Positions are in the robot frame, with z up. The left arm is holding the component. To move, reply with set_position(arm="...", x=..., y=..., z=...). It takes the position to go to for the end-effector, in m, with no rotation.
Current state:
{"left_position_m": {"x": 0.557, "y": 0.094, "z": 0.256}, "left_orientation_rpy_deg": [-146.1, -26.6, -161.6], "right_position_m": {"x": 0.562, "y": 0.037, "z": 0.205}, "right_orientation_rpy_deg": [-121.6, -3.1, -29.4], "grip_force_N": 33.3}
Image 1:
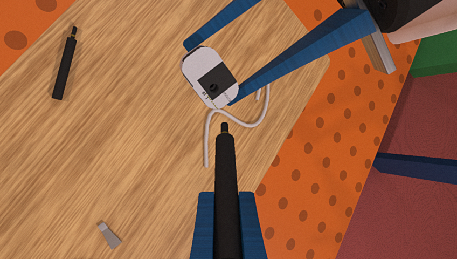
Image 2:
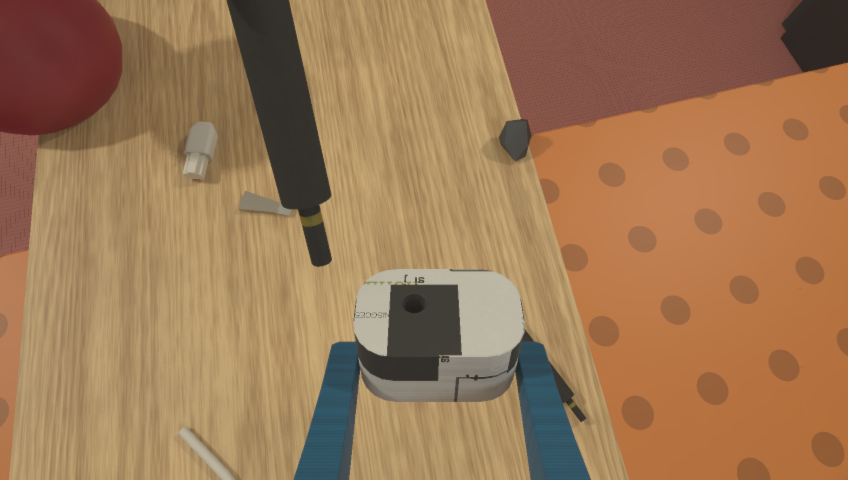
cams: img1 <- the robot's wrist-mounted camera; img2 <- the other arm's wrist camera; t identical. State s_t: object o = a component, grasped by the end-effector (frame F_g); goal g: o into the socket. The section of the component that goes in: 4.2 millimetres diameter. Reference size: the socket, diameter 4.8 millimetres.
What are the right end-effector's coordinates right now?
{"x": 0.562, "y": 0.037, "z": 0.205}
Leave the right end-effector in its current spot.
set_position(arm="right", x=0.562, y=0.037, z=0.205)
